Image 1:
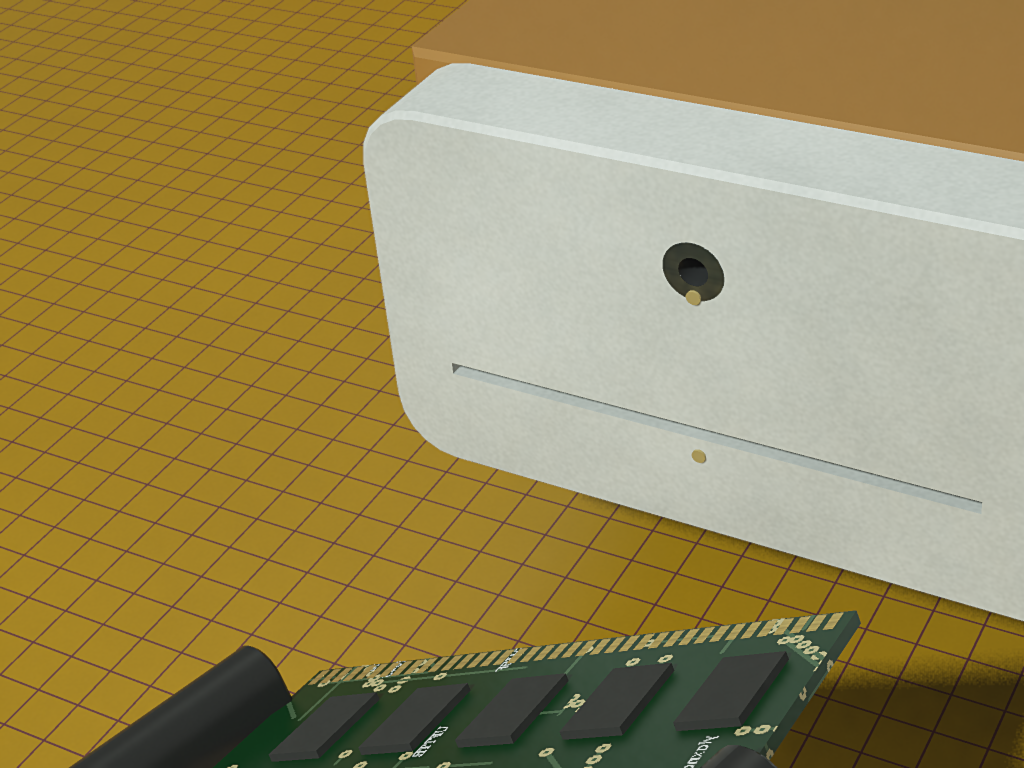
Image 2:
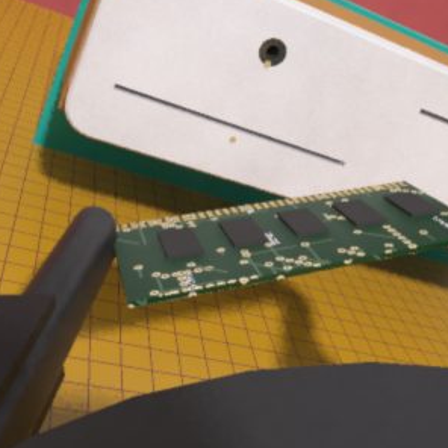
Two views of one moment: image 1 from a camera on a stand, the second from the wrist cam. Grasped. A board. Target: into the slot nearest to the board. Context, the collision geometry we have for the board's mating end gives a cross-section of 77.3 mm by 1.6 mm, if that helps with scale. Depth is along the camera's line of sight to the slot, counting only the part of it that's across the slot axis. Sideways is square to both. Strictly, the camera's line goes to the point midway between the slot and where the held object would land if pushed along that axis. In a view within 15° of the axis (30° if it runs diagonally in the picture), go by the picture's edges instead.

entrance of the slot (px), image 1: [698, 433]
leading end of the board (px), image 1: [564, 648]
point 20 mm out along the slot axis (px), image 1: [632, 522]
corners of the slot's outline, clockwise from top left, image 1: [459, 364], [971, 499], [970, 511], [461, 375]
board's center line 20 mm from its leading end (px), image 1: [482, 737]
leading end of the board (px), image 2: [267, 204]
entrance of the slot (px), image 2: [237, 128]
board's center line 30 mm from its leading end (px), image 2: [314, 253]
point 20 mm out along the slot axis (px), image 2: [250, 156]
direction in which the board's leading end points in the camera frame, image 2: [-0.32, -0.25, 0.91]
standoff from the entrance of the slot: 41.3 mm
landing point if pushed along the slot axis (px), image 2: [238, 137]
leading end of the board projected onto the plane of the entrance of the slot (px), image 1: [708, 451]
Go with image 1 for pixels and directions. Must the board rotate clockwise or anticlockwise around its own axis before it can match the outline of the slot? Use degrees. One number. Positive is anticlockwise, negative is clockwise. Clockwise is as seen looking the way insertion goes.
-24
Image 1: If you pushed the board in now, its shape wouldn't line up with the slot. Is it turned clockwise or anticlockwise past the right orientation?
It's turned anticlockwise past it.
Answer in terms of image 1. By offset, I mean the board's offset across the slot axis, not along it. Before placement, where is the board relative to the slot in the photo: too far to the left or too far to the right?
It's too far to the right.
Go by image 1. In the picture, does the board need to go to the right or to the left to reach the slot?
It needs to go to the left.
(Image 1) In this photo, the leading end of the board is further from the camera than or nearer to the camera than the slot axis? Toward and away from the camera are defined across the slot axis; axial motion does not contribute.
further
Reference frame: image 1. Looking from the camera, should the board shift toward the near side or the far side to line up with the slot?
Near side
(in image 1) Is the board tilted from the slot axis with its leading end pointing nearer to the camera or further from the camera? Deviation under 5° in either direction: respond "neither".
further
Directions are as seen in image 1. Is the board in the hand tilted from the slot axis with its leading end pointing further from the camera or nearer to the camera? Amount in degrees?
further, 11°
